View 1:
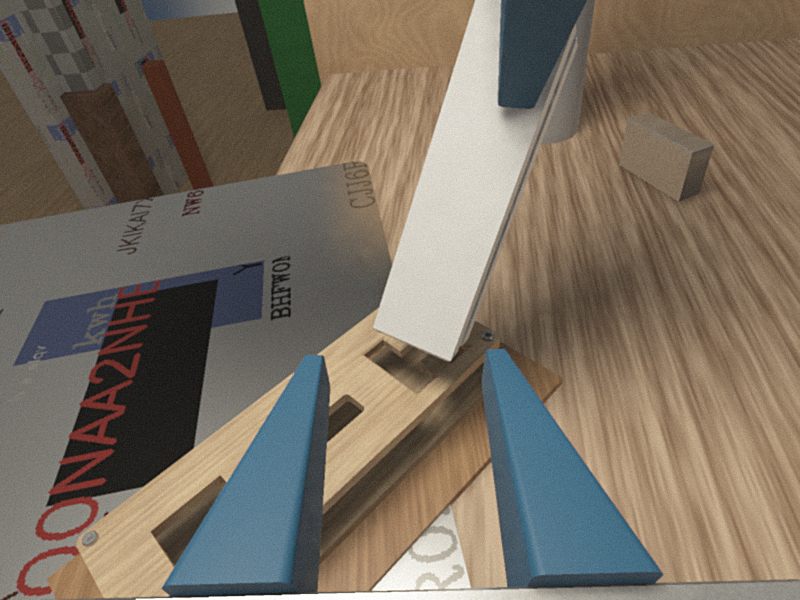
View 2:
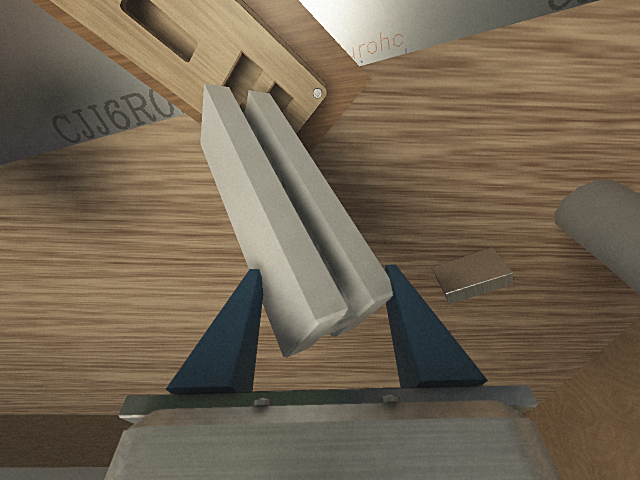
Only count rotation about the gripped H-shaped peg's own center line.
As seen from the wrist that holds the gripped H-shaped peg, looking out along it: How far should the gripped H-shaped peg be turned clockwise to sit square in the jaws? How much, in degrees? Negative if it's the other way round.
-25
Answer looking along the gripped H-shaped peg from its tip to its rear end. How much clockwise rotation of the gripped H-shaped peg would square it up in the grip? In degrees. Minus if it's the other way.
25
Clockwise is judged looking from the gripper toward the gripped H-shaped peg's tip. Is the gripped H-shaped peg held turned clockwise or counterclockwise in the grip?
clockwise
